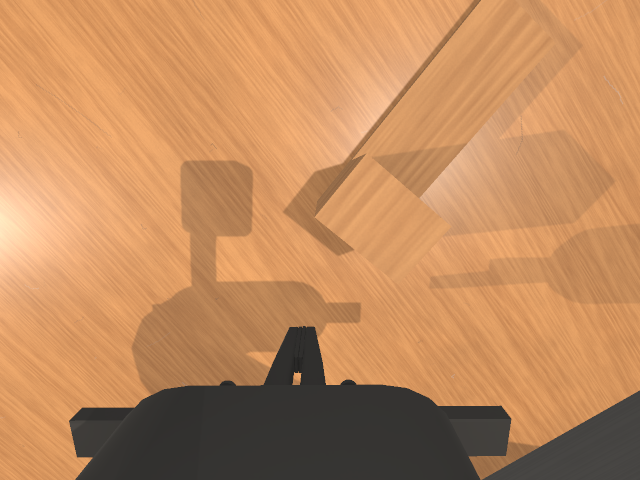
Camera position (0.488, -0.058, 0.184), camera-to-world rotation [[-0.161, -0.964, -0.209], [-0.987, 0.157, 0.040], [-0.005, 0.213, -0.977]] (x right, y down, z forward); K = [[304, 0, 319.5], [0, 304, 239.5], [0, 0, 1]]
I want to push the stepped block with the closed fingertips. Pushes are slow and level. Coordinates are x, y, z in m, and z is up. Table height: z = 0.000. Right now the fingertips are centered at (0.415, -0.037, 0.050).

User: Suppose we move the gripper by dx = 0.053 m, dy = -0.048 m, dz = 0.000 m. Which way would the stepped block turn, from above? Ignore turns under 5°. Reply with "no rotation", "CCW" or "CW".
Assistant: no rotation

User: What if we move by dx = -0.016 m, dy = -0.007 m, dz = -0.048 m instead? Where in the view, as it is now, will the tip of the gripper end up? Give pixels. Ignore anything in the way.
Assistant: (321, 316)

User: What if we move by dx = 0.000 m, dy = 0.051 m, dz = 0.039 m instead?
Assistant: (158, 408)

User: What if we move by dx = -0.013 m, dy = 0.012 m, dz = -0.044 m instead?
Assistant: (291, 319)
